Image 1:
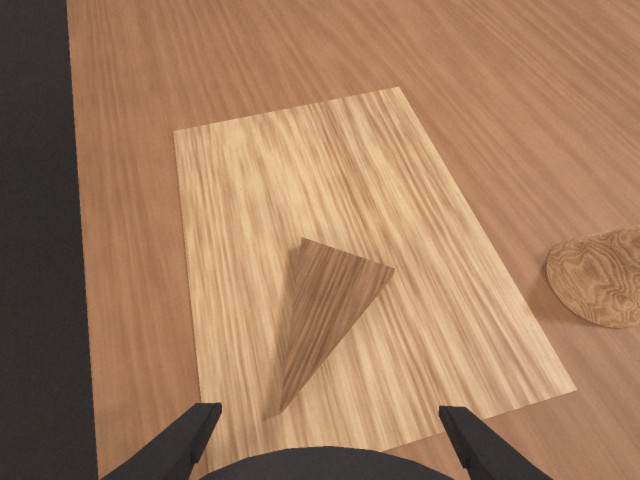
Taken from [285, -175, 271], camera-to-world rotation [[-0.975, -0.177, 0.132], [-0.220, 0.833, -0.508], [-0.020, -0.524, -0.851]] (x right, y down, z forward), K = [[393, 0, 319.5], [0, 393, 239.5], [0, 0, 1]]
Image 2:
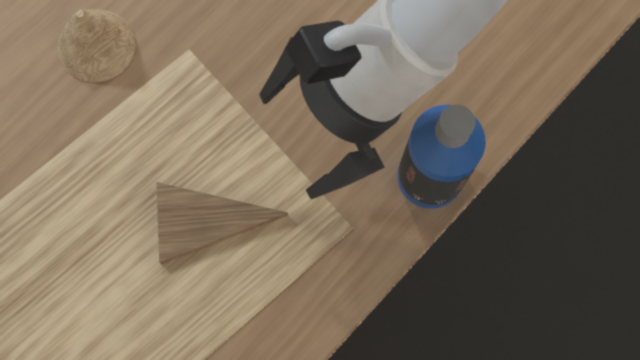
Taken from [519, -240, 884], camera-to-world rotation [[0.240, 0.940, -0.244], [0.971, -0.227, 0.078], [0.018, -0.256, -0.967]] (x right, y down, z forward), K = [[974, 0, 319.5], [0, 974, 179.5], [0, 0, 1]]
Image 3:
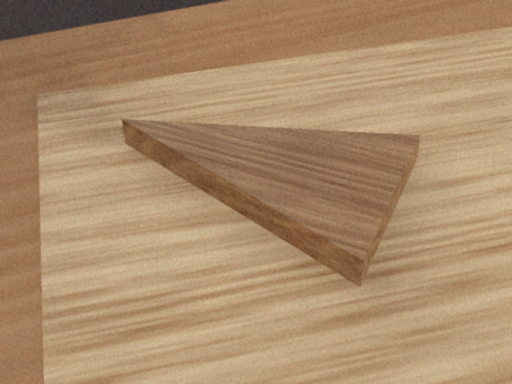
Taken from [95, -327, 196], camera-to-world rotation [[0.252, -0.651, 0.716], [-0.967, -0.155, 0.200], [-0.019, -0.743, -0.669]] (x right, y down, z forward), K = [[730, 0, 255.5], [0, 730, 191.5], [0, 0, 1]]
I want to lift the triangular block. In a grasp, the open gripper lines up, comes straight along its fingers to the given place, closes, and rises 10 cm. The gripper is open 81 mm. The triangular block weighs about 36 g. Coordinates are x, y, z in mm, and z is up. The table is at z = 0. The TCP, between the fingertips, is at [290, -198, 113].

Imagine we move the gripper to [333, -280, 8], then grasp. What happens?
A finger hits the triangular block on the way in.

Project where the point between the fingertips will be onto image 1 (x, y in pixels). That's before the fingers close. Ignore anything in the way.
[295, 298]
